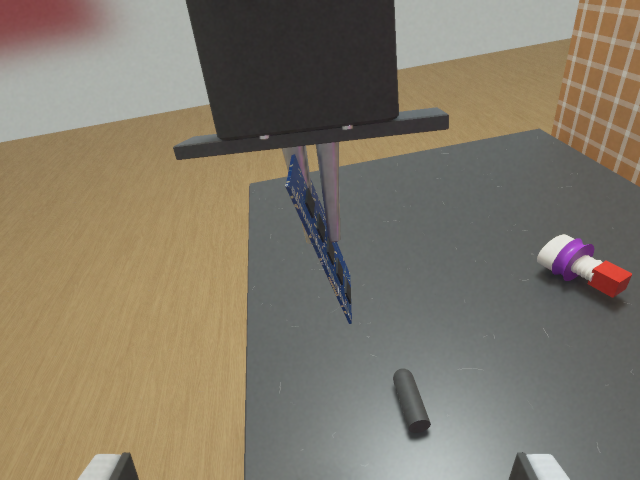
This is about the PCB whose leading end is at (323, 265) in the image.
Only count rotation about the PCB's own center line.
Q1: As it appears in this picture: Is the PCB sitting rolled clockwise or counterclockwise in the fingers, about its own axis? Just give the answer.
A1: Counterclockwise

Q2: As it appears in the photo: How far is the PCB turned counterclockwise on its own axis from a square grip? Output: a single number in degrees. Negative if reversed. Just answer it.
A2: 11

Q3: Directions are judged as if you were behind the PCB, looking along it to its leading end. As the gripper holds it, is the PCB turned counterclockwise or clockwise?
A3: Clockwise

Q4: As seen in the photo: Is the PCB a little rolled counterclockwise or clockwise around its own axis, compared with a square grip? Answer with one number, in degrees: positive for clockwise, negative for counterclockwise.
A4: -11
